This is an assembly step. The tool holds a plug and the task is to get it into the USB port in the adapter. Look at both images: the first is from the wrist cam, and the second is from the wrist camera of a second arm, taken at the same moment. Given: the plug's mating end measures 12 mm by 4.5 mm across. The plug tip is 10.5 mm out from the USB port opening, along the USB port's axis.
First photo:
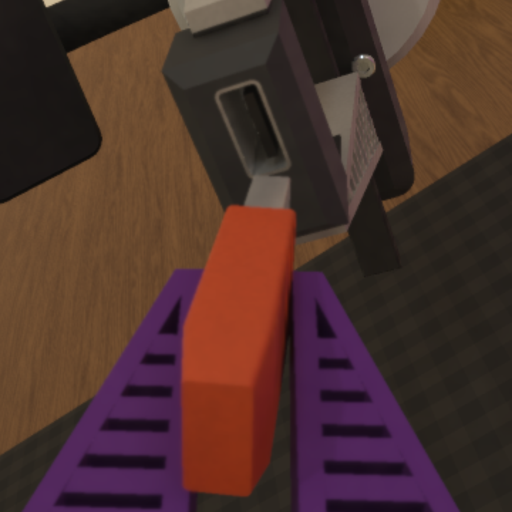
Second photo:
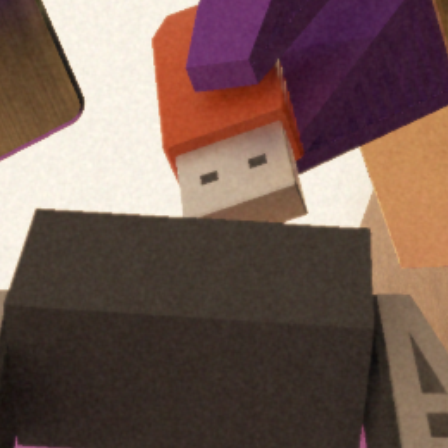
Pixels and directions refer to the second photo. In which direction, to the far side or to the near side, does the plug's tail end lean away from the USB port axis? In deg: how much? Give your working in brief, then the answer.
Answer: Tip at [246, 218]
20 mm back along its center line: [227, 115]
If it were straight, that would be at [256, 115]
The difference has a component of 3.0 px to the far side
At about 7.61 px/mm, that's 3.0 / 7.61 = 0.4 mm
Its tail end leans asin(0.4 / 20) = 1° that way, so its tip points to the near side
Answer: 1° to the far side

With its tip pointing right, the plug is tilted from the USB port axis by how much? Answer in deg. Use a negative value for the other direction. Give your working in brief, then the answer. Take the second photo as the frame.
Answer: Tip at [246, 218]
20 mm back along its center line: [227, 115]
If it were straight, that would be at [256, 115]
The difference has a component of 29.1 px left
At about 8.86 px/mm, that's 29.1 / 8.86 = 3.3 mm
Its tail end leans asin(3.3 / 20) = 9° that way, so its tip points right
Answer: +9

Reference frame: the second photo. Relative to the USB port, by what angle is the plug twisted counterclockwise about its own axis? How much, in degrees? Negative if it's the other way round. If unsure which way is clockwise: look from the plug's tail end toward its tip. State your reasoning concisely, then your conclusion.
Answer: Across its tip, its midline runs from [190, 237] to [302, 198]
Matched to the USB port, that would run from [186, 220] to [305, 216]
So it's rolled about 21° clockwise
Answer: -21

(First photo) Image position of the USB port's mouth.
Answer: [253, 131]

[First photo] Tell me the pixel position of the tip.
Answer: [270, 221]

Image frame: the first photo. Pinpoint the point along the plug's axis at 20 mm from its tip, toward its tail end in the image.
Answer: [251, 298]

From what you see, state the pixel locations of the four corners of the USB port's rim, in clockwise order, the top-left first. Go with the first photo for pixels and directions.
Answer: [217, 94], [255, 82], [288, 166], [251, 176]

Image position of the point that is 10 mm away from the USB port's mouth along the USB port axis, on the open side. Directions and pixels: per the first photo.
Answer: [248, 169]

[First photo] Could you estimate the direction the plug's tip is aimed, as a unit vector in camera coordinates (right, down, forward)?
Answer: [0.14, -0.38, 0.92]

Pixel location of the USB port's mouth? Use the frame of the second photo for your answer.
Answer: [159, 276]

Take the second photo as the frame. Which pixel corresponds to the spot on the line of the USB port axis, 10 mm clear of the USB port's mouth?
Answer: [171, 214]

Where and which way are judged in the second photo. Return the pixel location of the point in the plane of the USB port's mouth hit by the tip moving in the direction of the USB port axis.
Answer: [239, 283]

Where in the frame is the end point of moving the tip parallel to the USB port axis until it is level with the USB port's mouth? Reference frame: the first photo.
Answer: [274, 178]
